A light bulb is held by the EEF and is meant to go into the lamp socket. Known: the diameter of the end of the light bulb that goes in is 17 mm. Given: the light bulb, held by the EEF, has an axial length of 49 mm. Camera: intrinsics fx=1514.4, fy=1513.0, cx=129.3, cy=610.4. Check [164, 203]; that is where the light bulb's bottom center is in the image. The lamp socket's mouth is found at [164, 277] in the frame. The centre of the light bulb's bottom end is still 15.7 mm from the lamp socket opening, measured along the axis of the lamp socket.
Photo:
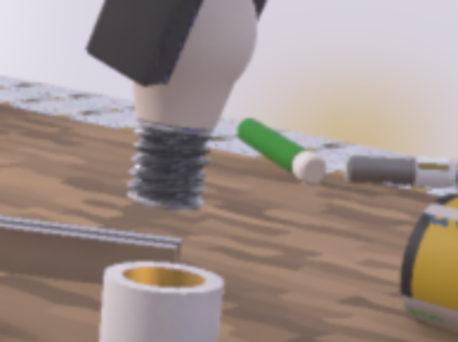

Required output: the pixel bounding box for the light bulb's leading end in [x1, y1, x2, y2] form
[128, 196, 199, 211]

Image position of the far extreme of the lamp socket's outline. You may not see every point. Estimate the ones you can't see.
[165, 267]

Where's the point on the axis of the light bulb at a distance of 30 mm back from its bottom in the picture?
[185, 56]

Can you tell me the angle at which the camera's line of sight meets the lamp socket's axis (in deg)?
76.2°

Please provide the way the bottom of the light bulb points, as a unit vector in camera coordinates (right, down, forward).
[-0.14, 0.91, 0.40]

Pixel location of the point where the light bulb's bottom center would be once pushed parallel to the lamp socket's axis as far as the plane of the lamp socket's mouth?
[157, 275]

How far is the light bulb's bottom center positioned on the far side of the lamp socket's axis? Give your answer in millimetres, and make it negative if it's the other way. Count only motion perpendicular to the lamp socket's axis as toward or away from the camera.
1

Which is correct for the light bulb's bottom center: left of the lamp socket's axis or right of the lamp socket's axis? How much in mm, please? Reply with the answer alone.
left, 1 mm

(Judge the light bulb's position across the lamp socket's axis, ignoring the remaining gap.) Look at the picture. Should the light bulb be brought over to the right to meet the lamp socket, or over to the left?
right
